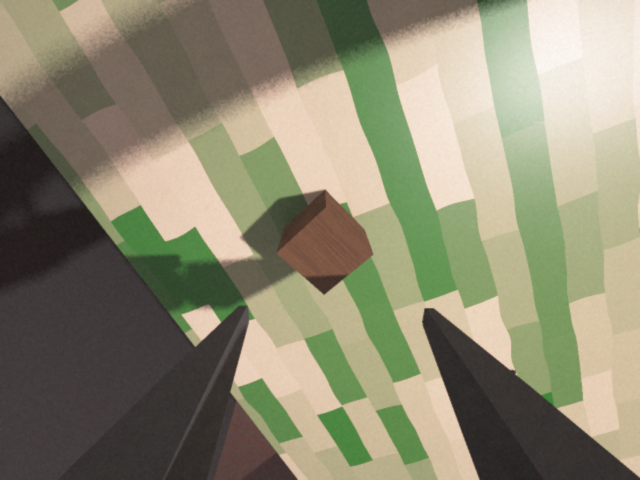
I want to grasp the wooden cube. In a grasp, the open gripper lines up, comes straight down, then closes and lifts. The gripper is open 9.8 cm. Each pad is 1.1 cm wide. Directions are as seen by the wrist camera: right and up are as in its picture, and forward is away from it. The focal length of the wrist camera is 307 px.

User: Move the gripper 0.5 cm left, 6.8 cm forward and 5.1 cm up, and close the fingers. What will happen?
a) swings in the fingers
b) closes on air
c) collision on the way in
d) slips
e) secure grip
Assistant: e

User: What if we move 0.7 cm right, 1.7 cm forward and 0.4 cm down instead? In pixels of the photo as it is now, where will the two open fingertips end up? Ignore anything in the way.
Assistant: [267, 311] and [425, 313]

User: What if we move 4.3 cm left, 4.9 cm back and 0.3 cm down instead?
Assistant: [114, 349] and [357, 352]
